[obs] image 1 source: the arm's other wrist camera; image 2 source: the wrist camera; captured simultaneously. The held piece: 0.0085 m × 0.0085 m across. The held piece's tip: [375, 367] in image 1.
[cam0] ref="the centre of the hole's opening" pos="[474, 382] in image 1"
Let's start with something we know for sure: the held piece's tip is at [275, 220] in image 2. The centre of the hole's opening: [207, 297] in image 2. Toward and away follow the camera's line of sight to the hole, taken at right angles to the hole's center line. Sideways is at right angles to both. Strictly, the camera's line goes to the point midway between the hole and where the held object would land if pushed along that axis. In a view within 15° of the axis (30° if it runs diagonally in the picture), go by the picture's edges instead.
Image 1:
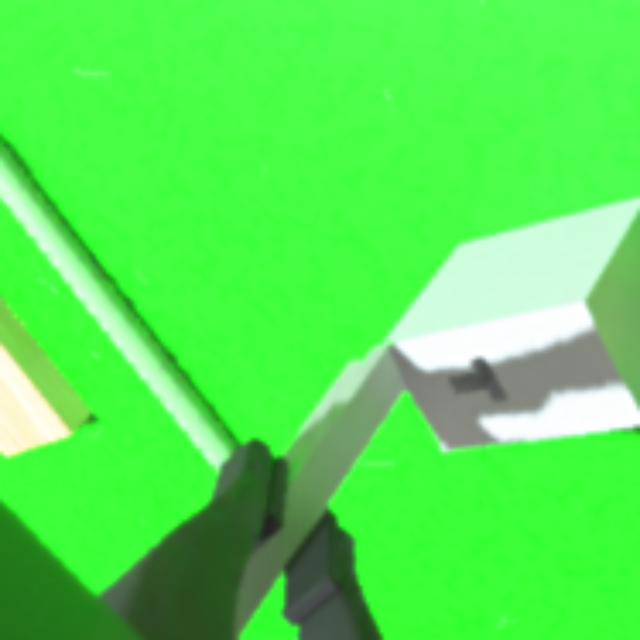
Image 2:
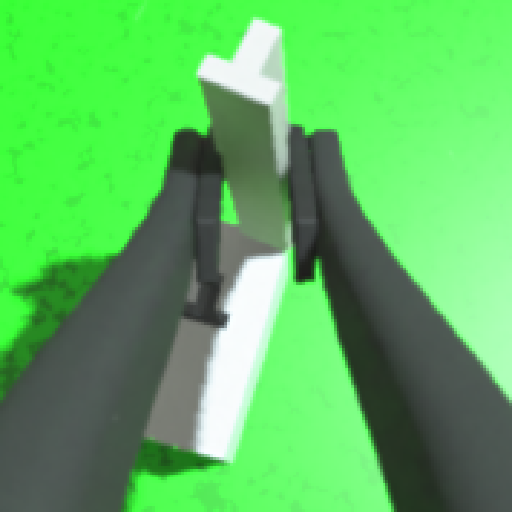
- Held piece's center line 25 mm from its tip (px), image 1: [301, 472]
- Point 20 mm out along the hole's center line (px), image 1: [418, 465]
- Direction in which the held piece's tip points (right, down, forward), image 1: [0.45, -0.66, 0.60]
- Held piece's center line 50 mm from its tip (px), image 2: [258, 109]
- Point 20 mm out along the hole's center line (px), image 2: [198, 272]
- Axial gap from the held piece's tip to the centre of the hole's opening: 0.13 cm
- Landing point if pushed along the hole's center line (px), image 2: [275, 222]
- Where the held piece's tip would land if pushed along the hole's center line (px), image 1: [379, 362]
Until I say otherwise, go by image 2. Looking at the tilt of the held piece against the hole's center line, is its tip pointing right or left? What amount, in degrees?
Right, 2°
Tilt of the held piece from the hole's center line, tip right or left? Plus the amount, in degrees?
Right, 2°
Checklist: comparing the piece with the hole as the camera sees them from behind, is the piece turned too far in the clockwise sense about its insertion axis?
Yes
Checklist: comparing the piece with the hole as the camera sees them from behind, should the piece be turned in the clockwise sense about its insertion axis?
No
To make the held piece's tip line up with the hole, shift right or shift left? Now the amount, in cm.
Left, 1.07 cm
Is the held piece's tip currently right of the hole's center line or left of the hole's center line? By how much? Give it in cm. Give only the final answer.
Right, 1.07 cm
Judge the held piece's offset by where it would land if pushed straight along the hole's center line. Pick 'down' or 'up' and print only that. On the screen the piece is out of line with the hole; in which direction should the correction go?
down
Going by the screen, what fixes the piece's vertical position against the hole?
Bring it lower
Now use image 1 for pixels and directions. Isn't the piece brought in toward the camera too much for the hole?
No
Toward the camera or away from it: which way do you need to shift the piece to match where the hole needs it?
Toward
